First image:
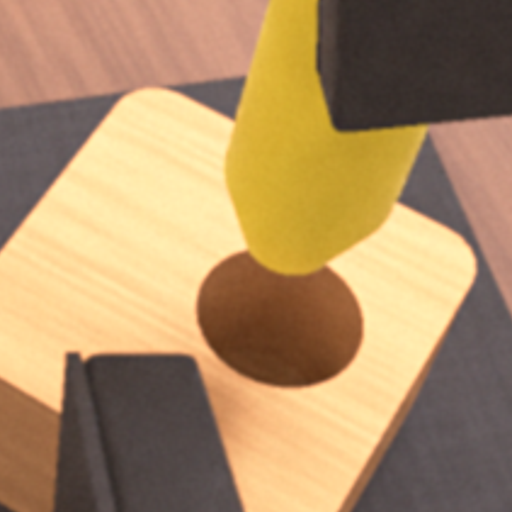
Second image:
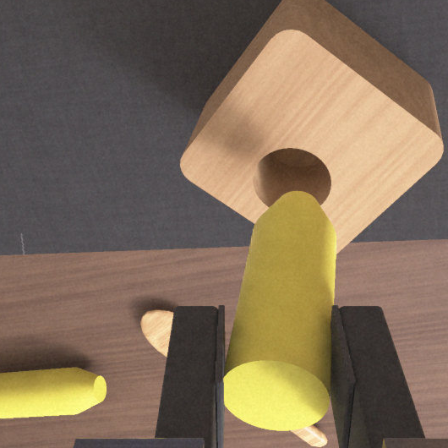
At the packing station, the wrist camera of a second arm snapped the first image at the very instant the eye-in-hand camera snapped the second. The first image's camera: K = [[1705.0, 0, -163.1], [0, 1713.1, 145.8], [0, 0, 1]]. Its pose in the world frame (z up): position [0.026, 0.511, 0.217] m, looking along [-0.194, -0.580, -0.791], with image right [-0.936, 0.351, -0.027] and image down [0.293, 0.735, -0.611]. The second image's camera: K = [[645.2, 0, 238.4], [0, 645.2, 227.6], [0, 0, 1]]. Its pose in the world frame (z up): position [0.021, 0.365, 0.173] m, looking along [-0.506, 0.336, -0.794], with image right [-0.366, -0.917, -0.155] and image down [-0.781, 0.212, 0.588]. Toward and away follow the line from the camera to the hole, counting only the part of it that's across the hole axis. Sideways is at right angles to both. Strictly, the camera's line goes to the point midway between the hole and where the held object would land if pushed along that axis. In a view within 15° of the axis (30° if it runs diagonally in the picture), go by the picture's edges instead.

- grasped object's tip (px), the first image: [288, 237]
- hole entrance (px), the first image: [279, 315]
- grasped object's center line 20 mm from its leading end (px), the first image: [321, 145]
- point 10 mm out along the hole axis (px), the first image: [292, 276]
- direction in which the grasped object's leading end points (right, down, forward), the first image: [0.00, 0.62, 0.79]
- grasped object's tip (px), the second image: [297, 208]
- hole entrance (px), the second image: [291, 182]
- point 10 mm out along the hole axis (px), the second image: [288, 201]
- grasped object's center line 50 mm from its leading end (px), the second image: [280, 344]
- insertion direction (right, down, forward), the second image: [0.16, -0.59, 0.79]
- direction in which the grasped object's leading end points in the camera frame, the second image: [0.14, -0.61, 0.78]
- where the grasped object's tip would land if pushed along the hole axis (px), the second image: [302, 180]
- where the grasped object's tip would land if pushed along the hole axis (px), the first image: [269, 297]
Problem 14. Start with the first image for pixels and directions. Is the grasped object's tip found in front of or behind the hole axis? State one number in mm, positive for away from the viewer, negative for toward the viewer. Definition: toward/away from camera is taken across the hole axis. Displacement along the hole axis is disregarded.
+2.4
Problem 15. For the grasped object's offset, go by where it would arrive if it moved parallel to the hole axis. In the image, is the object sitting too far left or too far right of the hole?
Left
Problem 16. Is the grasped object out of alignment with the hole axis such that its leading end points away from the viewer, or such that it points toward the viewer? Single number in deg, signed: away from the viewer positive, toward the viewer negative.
-1
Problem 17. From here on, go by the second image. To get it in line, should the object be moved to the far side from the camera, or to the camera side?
To the far side from the camera, 1.3 mm.
